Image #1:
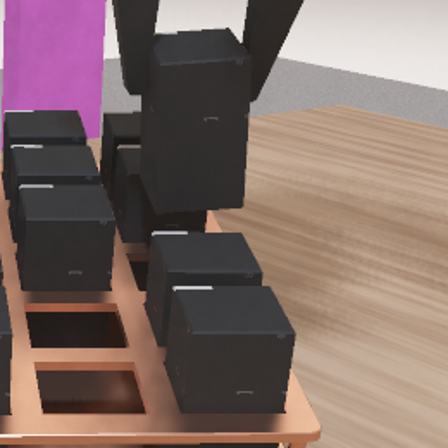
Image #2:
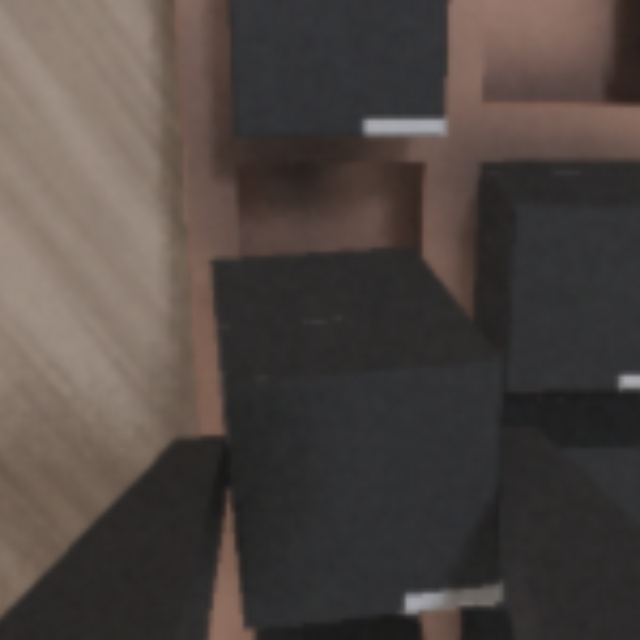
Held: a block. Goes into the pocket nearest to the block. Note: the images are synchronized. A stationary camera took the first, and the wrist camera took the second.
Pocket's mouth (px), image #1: [176, 271]
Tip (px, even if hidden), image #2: [317, 348]
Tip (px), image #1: [190, 193]
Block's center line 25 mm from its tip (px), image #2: [339, 410]
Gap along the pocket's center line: 26.3 mm
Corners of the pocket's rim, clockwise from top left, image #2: [235, 163], [426, 161], [421, 338], [242, 342]
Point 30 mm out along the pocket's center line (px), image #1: [184, 190]

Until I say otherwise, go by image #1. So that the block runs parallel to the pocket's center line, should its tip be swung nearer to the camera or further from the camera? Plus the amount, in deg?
4° nearer
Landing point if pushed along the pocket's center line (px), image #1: [182, 263]
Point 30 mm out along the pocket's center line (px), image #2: [342, 316]

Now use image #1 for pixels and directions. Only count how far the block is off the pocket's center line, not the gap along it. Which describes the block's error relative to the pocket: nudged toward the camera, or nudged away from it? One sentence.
It's nudged away from the camera.

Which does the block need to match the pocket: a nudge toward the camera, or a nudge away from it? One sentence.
It needs a nudge toward the camera.
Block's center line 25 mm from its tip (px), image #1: [193, 124]

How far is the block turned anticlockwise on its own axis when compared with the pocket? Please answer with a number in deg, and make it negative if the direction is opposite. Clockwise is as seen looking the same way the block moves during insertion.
2
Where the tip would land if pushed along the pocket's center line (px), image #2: [311, 290]
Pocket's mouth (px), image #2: [332, 254]
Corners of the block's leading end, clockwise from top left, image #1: [141, 179], [221, 173], [241, 208], [157, 214]

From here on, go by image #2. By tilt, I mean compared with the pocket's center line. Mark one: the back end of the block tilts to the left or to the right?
right

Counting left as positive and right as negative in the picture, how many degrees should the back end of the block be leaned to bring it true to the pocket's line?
4°
